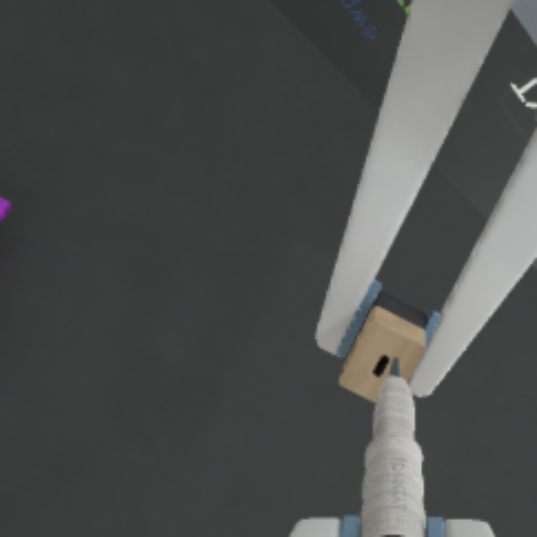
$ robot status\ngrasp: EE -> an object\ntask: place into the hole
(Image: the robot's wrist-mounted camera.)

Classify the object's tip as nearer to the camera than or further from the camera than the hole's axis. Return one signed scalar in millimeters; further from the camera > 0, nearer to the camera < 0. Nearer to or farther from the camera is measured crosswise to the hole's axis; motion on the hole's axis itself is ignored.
-2.2
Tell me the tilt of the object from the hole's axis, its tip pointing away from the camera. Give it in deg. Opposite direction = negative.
-1
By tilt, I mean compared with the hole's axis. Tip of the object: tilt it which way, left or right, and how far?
2° to the right
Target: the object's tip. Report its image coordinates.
(394, 367)
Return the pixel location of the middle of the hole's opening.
(381, 366)
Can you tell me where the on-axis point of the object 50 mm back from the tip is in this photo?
(392, 517)
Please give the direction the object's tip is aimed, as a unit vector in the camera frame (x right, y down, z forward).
[-0.01, -0.41, 0.91]
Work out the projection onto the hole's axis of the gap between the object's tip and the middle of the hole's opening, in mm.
5.8 mm
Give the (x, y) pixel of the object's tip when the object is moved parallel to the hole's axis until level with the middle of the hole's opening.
(395, 356)
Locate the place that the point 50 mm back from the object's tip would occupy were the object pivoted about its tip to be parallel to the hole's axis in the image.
(376, 509)
